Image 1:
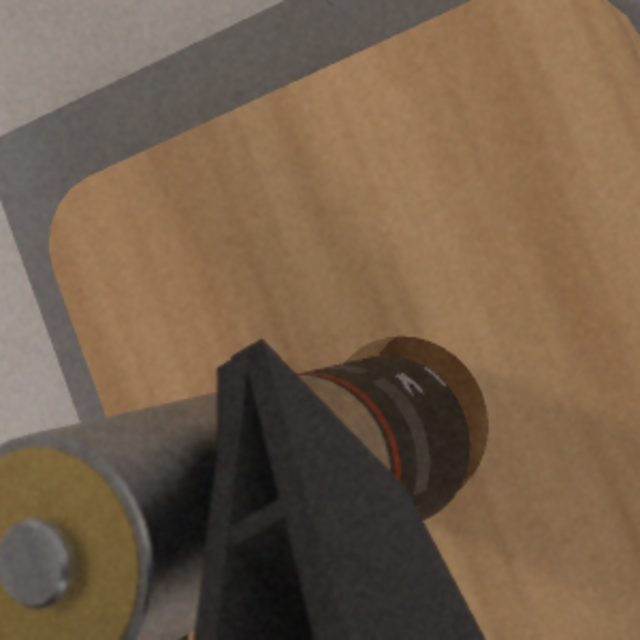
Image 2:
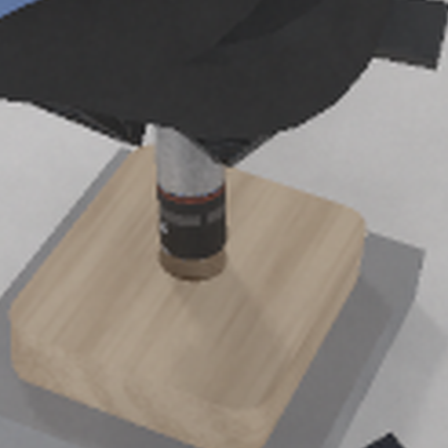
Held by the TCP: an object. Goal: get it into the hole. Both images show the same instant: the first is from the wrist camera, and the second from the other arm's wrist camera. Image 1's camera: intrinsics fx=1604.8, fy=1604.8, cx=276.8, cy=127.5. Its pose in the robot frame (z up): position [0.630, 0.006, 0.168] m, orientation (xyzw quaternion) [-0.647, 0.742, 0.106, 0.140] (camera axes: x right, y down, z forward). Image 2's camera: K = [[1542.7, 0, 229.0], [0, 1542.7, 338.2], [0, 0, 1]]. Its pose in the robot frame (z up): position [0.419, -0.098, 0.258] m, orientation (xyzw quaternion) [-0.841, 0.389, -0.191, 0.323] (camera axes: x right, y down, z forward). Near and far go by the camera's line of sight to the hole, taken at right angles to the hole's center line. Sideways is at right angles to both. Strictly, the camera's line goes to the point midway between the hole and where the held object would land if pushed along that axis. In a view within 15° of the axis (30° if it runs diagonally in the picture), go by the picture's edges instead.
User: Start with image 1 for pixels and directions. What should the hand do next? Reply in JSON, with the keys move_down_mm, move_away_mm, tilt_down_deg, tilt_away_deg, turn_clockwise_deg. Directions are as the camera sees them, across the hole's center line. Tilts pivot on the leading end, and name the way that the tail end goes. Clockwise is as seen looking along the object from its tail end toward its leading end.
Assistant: {"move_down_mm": -0.8, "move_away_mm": 0.0, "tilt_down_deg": 4, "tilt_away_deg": -6, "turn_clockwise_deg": 0}
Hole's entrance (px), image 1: [404, 421]
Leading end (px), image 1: [392, 439]
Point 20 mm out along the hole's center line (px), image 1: [333, 460]
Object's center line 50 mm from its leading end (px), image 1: [42, 560]
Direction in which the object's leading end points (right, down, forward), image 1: [0.46, 0.03, 0.89]
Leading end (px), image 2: [193, 241]
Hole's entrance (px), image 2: [192, 257]
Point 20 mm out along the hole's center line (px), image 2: [198, 186]
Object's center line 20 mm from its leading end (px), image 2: [190, 162]
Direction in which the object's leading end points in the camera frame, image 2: [0.01, 0.76, 0.65]
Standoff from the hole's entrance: 5 mm
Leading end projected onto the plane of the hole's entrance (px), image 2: [192, 260]
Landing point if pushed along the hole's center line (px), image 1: [409, 429]
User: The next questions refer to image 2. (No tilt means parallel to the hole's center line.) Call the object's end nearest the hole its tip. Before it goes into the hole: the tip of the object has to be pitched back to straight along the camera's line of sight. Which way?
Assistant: Away from the lens
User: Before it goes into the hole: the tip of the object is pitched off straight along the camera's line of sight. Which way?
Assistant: Toward the lens
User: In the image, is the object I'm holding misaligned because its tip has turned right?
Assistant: Yes
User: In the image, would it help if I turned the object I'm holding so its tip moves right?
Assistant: No
